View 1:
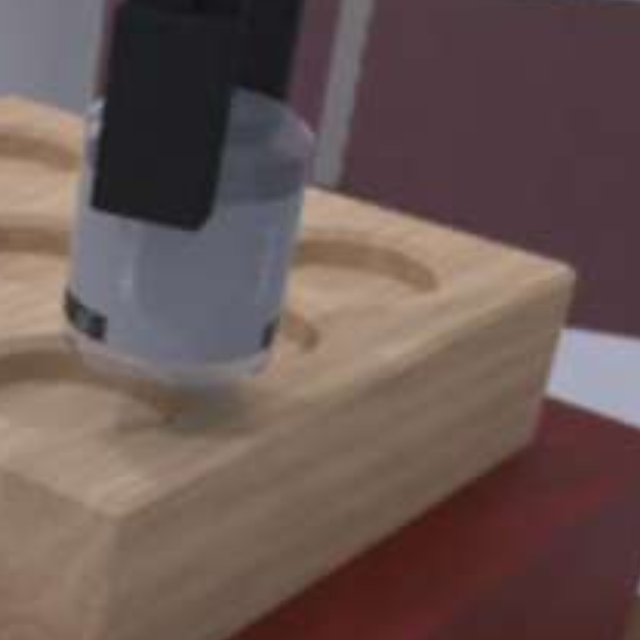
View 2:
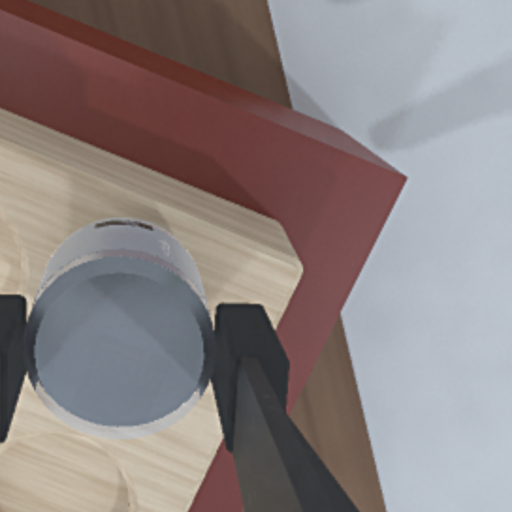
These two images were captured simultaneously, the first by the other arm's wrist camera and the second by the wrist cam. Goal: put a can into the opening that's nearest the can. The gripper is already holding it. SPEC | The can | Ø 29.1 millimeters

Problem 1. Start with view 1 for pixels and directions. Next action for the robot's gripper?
Tilt the can's tail end 2.1° further from the camera, pivoting on its leading end. Shift the can 12.3 mm to the left and 2.1 mm further from the camera. Then push it straight in.
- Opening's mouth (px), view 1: [71, 381]
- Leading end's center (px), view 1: [164, 349]
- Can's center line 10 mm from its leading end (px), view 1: [175, 282]
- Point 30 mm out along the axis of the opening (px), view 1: [94, 175]
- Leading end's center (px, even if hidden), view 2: [121, 292]
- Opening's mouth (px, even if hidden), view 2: [126, 343]
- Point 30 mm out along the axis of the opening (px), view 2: [118, 406]
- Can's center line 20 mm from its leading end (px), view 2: [120, 326]
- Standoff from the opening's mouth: 7.3 mm
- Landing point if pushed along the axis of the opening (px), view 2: [123, 281]
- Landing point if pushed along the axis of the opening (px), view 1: [157, 397]
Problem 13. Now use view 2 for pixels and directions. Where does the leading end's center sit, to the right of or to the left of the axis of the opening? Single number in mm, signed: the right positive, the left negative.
-2.0
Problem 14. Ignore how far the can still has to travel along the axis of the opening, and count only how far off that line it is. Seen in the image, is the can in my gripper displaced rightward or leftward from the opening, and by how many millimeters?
Leftward, 2.0 mm
